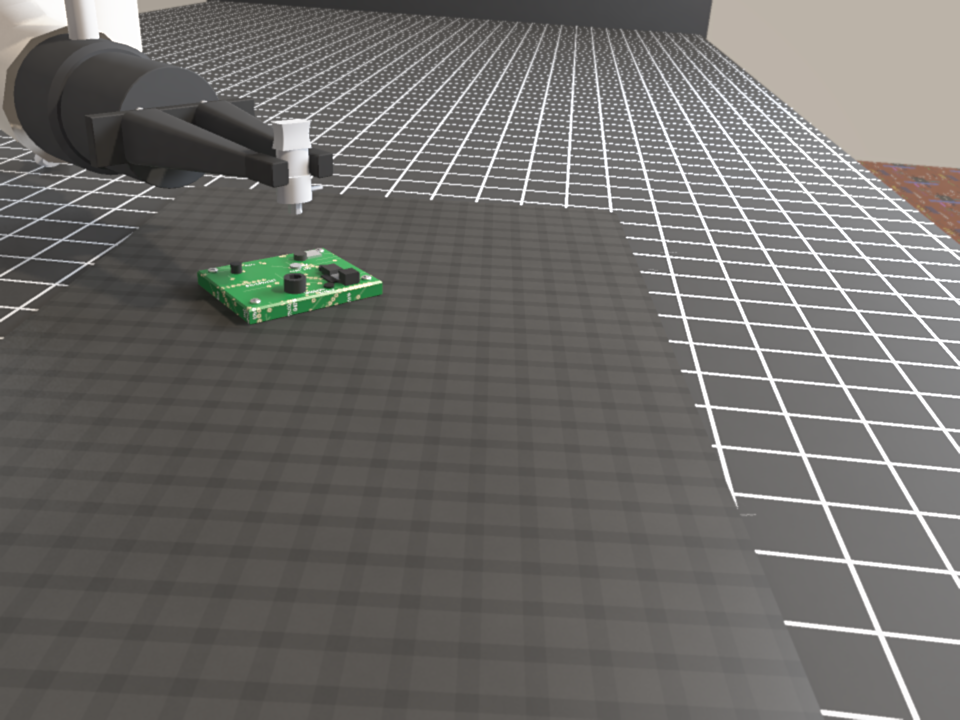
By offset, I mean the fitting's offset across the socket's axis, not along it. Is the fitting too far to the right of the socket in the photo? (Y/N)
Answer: Y
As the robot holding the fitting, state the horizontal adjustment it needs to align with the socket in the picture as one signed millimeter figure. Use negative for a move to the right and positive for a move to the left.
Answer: +1.1 mm
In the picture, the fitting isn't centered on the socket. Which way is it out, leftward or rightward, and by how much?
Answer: Rightward, 1.1 mm
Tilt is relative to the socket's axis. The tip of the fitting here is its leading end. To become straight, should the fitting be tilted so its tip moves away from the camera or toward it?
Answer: It should be tilted so its tip moves away from the camera.
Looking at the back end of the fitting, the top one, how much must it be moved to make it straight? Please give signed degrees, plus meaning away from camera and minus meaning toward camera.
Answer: -3°
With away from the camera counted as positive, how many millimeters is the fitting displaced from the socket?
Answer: 1.9 mm
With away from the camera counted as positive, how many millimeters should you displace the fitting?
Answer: -1.9 mm
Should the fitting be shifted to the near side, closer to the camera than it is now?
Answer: Yes
